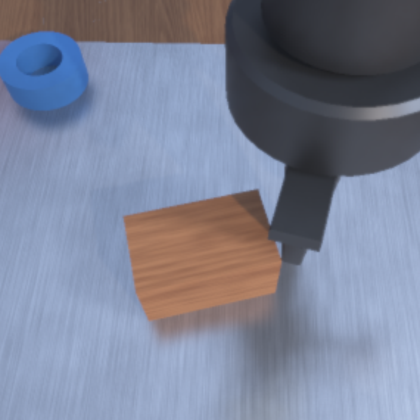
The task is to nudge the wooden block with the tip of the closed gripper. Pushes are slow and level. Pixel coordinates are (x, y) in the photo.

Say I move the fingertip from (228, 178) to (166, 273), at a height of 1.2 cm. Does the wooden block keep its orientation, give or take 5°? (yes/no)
no
